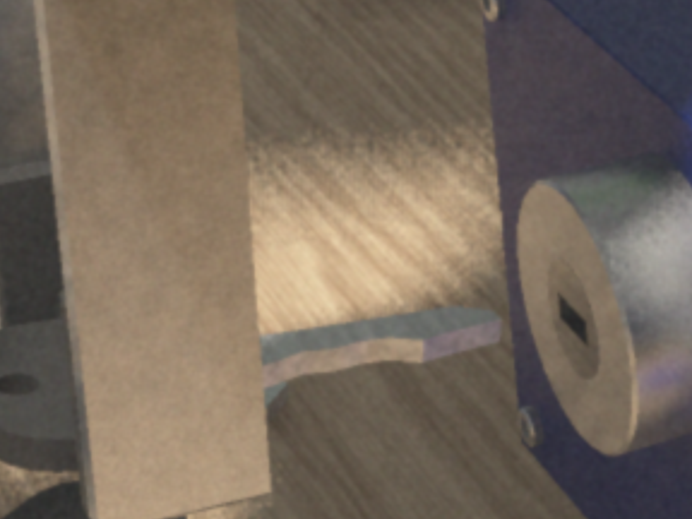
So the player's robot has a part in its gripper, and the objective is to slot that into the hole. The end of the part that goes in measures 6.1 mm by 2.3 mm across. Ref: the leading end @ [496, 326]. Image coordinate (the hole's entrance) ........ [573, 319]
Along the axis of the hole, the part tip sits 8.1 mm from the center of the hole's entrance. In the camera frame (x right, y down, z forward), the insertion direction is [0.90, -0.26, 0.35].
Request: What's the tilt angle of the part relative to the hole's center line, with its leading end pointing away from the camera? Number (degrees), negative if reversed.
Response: 4.2
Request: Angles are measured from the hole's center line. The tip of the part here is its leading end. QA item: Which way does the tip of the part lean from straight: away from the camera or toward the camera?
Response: The tip leans 4.2° away from the camera.
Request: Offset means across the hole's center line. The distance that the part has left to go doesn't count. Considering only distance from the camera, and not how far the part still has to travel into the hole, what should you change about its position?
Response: Move it farther from the camera
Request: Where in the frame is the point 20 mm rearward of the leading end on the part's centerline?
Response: [297, 357]
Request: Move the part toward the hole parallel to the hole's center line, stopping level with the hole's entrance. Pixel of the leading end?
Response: [574, 304]
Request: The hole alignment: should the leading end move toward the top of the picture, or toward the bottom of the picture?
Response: Down
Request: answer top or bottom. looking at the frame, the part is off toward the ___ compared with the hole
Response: top
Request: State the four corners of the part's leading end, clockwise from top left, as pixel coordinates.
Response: [493, 311], [501, 319], [500, 341], [492, 332]
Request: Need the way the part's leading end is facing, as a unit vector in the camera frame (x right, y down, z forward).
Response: [0.90, -0.14, 0.42]
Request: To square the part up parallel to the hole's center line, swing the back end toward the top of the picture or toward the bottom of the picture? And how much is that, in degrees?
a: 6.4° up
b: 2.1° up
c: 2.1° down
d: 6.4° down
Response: d
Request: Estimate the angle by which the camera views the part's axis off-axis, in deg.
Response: 68.6
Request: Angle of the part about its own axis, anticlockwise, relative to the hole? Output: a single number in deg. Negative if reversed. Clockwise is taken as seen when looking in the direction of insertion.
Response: 0.0
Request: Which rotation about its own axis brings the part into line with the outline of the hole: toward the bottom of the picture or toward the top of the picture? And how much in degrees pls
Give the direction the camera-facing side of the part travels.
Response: 0.0°
